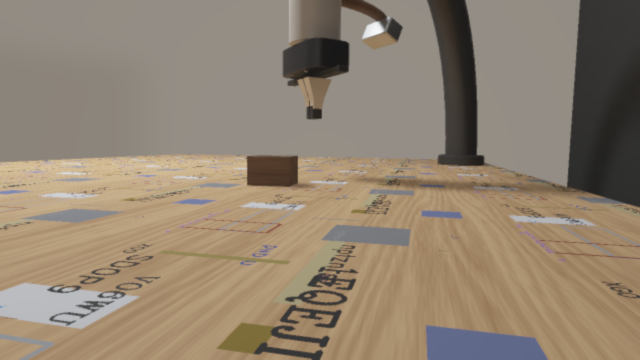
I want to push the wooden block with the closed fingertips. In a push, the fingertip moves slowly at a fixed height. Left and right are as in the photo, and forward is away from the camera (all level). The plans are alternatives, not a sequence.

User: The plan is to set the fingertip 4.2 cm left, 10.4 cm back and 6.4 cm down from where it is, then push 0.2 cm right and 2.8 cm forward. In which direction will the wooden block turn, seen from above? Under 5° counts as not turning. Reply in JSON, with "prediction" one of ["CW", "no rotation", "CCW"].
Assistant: {"prediction": "no rotation"}

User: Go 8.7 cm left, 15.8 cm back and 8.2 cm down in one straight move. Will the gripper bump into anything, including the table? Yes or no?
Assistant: Yes

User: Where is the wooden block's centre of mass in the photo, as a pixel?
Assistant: (273, 170)

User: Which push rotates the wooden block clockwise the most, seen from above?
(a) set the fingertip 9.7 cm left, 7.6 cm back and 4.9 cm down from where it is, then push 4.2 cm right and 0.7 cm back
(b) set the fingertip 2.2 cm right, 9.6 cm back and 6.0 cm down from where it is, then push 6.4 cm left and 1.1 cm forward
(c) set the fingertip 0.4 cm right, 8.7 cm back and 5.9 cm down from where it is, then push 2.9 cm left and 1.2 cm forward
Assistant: (b)

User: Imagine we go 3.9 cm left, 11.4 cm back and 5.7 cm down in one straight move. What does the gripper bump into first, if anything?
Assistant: The wooden block

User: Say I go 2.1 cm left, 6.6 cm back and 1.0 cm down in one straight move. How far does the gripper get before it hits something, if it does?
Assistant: All the way

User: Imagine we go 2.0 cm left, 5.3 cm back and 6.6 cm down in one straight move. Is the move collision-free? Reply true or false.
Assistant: false
